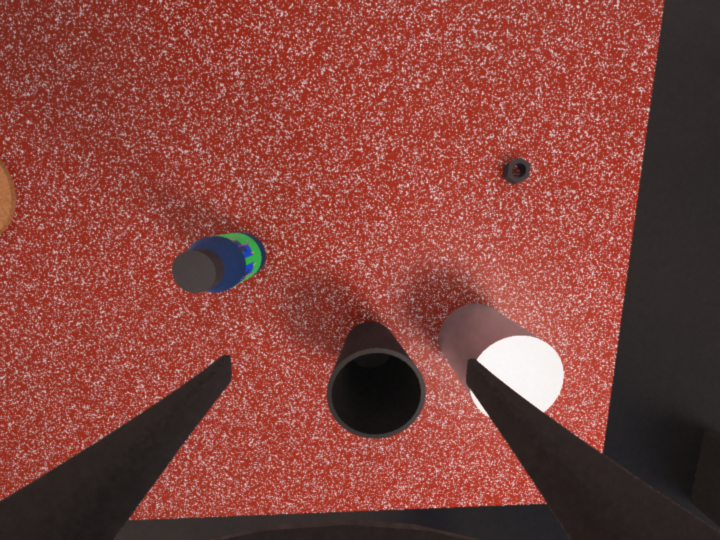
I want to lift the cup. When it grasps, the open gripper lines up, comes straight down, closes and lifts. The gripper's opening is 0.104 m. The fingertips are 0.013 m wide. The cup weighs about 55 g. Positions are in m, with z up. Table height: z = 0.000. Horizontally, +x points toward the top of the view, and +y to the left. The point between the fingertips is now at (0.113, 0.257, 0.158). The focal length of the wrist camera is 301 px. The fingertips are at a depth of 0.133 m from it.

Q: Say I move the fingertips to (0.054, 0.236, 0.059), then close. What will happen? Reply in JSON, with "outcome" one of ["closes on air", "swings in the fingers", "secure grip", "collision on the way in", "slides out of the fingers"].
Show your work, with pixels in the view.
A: Open fingertips: (312, 372) and (441, 374)
Their height above the table: 0.059 m
Way in: clear.
The fingers overlap it by 0.025 m from their tips.
Width at the pads: 0.070 m
Once gripped, the pads press on it head-on.
Weight: about 55 g
Center of mass: (372, 365), 0.003 m horizontally from the middle of where it's gripped
The pads can hold that.
Answer: {"outcome": "secure grip"}
